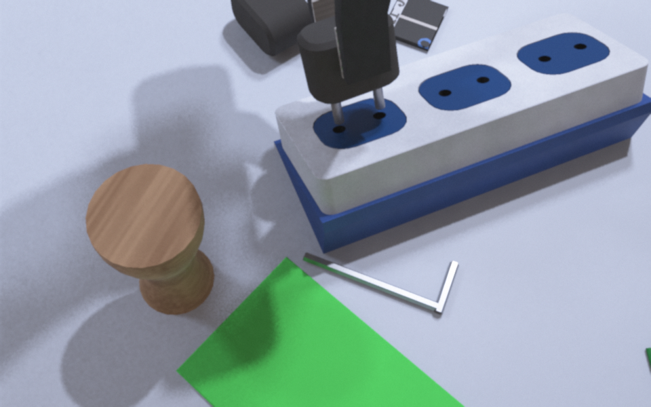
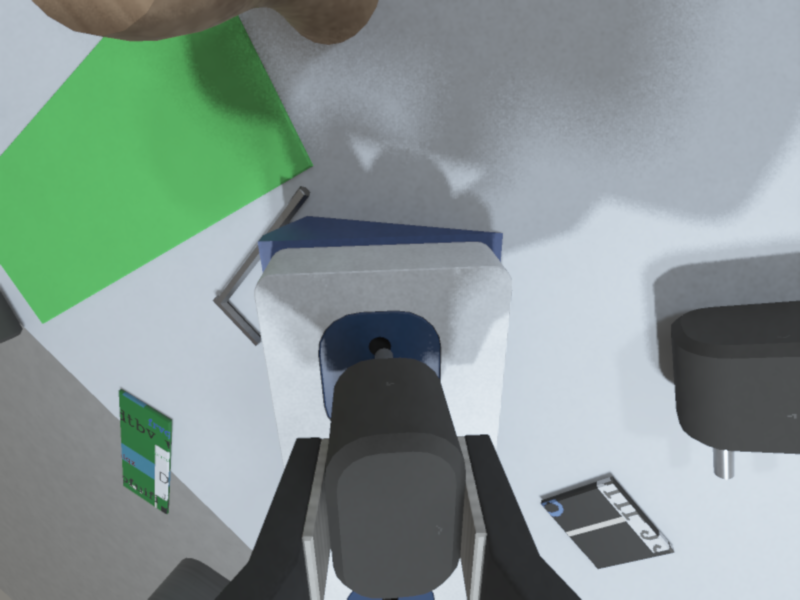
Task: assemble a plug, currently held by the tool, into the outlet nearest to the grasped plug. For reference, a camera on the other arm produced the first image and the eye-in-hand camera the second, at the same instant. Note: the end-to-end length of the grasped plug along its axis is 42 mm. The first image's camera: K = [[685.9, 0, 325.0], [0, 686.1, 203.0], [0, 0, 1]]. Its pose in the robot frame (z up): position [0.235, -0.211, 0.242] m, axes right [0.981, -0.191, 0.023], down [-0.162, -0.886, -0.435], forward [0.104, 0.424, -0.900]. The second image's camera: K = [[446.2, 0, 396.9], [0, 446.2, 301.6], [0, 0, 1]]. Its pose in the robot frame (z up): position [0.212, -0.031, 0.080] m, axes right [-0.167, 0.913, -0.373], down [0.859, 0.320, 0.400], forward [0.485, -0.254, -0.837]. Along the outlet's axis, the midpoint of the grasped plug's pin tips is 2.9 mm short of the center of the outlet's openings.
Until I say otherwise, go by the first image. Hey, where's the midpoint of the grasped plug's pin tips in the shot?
[360, 115]
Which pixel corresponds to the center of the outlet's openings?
[359, 122]
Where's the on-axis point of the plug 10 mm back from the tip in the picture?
[356, 95]
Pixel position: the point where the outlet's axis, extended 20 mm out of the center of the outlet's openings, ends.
[354, 82]
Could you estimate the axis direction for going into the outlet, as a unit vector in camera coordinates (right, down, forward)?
[0.14, 0.75, 0.65]
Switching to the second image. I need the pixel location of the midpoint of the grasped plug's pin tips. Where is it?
[384, 387]
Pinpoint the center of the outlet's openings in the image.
[381, 378]
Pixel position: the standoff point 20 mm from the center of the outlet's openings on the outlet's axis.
[383, 430]
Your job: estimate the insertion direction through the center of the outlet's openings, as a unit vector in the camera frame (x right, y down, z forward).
[-0.06, -0.42, 0.90]
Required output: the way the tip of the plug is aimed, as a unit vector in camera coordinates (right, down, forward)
[-0.08, -0.39, 0.92]
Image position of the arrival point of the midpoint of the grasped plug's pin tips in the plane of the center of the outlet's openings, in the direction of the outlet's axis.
[384, 381]
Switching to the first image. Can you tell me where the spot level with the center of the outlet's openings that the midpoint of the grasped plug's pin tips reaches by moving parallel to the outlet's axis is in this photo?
[360, 120]
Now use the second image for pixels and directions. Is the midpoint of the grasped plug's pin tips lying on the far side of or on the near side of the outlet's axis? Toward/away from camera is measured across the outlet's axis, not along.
far side
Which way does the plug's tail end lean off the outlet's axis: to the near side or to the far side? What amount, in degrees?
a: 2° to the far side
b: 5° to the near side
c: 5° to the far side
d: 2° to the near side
d
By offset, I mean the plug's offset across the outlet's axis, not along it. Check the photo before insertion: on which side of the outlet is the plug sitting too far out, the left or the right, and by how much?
The right, 0.8 mm
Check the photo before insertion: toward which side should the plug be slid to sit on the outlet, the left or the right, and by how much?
The left, 0.8 mm
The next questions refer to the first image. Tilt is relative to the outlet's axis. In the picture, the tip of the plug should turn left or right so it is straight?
left
